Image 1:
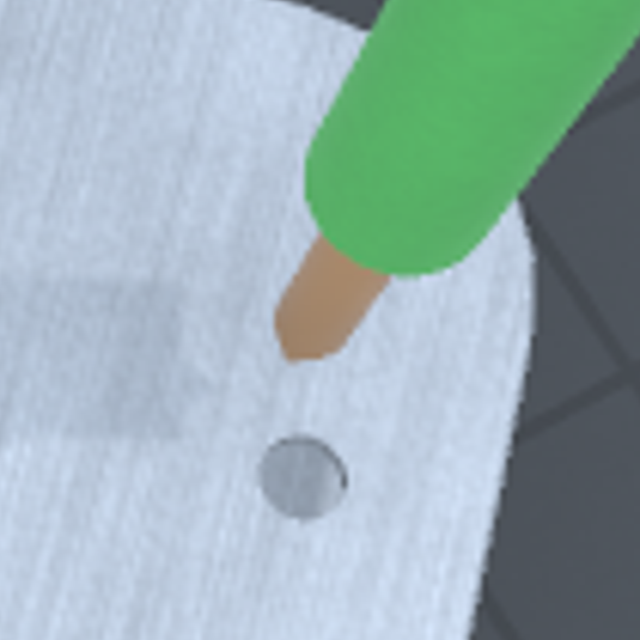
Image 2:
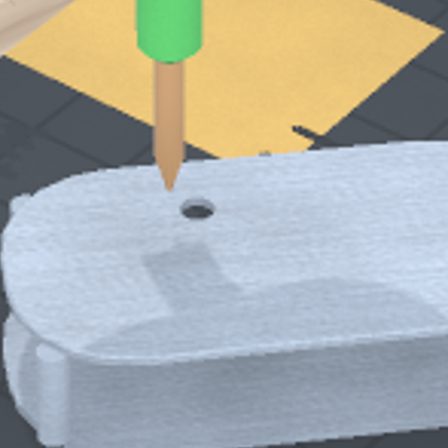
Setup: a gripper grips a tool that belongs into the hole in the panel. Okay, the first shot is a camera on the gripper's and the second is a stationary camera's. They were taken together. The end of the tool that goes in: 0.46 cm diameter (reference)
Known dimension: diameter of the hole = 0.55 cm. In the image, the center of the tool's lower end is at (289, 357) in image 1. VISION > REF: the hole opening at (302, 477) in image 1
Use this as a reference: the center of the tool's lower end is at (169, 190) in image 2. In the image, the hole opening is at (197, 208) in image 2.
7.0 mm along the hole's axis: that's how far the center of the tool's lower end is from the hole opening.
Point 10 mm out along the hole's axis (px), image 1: (336, 433)
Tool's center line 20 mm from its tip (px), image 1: (362, 244)
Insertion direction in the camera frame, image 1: [-0.02, 0.28, 0.96]
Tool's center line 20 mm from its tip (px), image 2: (169, 88)
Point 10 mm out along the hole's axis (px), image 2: (197, 159)
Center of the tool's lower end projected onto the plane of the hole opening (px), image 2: (169, 225)
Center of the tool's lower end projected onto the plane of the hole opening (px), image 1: (267, 391)
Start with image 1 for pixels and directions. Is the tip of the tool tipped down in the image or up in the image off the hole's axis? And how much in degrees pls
0°
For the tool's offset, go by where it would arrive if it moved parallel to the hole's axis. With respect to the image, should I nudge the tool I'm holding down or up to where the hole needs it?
down
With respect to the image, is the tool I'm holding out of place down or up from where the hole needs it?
up
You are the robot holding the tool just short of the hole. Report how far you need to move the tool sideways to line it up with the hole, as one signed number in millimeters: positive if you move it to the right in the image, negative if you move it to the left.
+2 mm
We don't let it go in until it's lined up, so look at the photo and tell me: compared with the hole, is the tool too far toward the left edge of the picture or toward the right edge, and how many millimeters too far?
Toward the left edge, 2 mm
